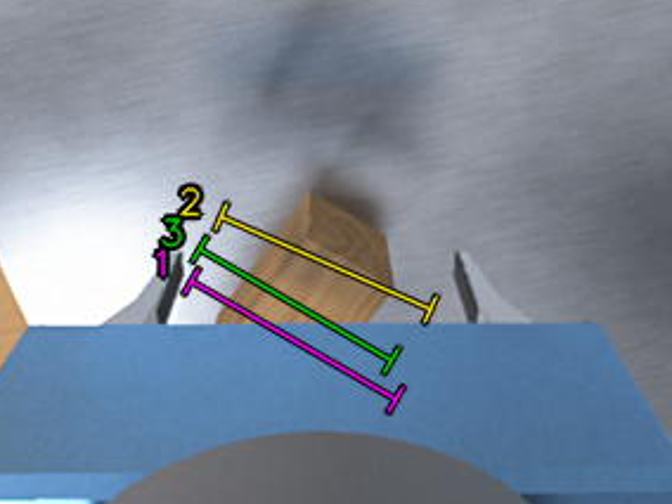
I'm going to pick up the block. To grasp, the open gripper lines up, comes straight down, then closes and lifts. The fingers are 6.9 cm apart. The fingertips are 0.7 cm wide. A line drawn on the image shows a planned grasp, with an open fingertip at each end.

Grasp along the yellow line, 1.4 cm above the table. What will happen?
It's held firmly, and lifts cleanly.
